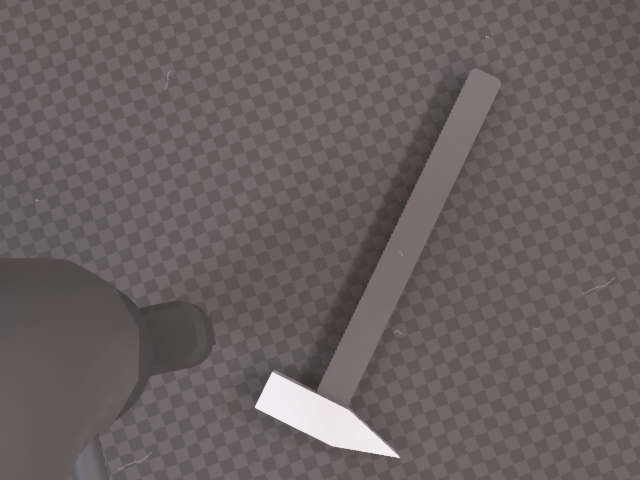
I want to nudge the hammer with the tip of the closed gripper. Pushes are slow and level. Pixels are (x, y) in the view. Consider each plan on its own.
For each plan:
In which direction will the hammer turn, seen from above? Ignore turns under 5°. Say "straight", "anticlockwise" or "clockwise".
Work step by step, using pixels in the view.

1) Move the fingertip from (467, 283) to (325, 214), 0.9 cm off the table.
Center of mass: (331, 388)
Looking along the push, its line passes 9.7 cm right of the center of mass.
Pushing on the right turns it counterclockwise.
Answer: anticlockwise

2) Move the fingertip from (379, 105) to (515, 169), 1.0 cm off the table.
Center of mass: (331, 388)
Looking along the push, its line passes 17.7 cm left of the center of mass.
Pushing on the left turns it clockwise.
Answer: clockwise

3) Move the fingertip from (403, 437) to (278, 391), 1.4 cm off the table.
Center of mass: (331, 388)
Looking along the push, its line passes 1.3 cm left of the center of mass.
Pushing on the left turns it clockwise.
Answer: clockwise

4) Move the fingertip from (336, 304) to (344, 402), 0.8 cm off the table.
Center of mass: (331, 388)
Looking along the push, its line passes 0.7 cm left of the center of mass.
Pushing on the left turns it clockwise.
Answer: clockwise

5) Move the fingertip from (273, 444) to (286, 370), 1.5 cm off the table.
Center of mass: (331, 388)
Looking along the push, its line passes 3.0 cm left of the center of mass.
Pushing on the left turns it clockwise.
Answer: clockwise

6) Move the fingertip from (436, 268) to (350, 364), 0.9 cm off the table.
Center of mass: (331, 388)
Looking along the push, its line passes 0.1 cm right of the center of mass.
The fingertip meets that side 74° from head-on, so it slides along it, and the force ends up right of the center of mass.
That turns it counterclockwise.
Answer: anticlockwise

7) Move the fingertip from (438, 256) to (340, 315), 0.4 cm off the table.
Center of mass: (331, 388)
Looking along the push, its line passes 3.6 cm right of the center of mass.
Pushing on the right turns it counterclockwise.
Answer: anticlockwise

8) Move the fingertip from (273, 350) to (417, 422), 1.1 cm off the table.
Center of mass: (331, 388)
Looking along the push, its line passes 0.5 cm left of the center of mass.
Pushing on the left turns it clockwise.
Answer: clockwise
